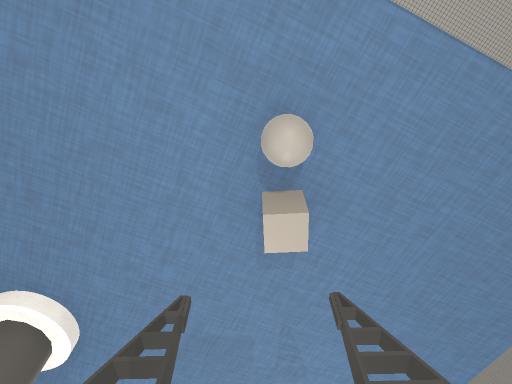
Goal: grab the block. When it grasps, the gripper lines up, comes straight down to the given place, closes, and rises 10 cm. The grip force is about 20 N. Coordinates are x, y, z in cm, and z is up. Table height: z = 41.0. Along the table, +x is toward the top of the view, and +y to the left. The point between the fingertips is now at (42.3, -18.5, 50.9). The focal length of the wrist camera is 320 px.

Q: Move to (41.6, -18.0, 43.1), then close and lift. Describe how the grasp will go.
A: A finger hits the block on the way in.

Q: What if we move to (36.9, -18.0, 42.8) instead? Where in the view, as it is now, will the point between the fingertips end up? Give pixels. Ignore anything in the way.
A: (250, 272)

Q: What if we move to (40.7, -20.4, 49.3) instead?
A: (291, 297)

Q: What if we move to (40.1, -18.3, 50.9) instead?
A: (255, 326)

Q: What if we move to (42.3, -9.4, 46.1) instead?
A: (119, 243)

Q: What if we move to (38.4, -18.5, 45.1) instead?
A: (258, 277)

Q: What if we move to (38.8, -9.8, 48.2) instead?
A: (122, 306)

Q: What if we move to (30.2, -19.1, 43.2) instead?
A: (264, 332)

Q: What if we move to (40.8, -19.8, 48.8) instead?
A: (279, 288)
